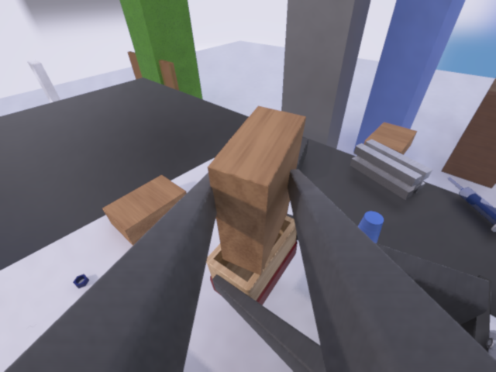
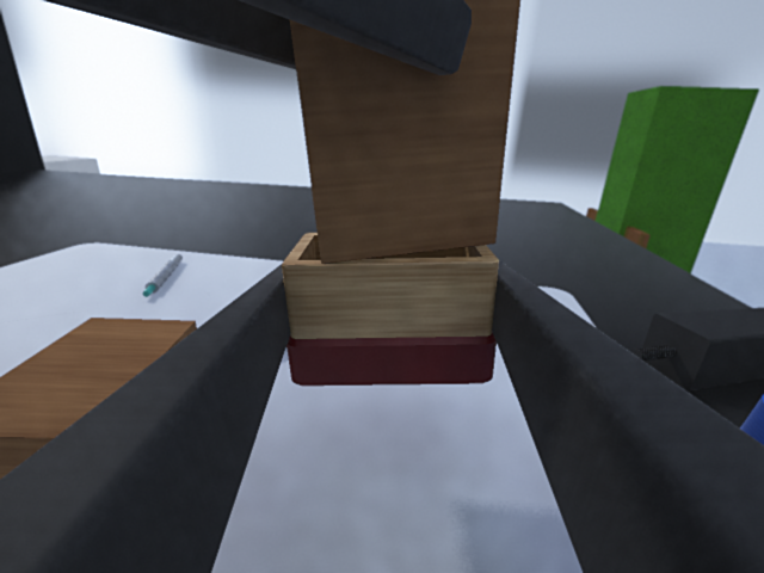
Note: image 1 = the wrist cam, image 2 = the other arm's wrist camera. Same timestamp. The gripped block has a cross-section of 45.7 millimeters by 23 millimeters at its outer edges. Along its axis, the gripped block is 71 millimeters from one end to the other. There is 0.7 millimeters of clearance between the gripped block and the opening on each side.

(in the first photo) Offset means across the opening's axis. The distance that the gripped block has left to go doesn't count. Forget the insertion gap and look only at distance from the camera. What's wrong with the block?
Too far from the camera.
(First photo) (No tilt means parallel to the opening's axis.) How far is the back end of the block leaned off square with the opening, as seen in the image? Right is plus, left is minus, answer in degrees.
3°
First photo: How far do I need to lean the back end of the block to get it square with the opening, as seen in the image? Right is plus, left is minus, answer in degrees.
-3°
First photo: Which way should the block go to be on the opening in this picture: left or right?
left
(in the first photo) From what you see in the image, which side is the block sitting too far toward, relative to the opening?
The right
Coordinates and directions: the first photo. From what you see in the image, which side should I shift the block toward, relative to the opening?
The left
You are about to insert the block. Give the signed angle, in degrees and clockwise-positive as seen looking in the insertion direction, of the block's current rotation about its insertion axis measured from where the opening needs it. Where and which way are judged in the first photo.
-11°
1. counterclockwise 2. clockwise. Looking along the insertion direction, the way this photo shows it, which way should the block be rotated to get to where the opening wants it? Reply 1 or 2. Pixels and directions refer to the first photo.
2
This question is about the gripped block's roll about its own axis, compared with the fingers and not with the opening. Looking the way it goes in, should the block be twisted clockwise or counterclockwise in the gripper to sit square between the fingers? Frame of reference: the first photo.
It should be twisted counterclockwise in the gripper.
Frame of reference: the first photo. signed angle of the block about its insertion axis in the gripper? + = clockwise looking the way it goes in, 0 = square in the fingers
+23°
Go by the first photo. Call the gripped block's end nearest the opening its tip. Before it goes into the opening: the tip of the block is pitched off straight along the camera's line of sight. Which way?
Away from the lens
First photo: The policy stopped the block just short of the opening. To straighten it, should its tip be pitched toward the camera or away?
Its tip should be pitched toward the camera.
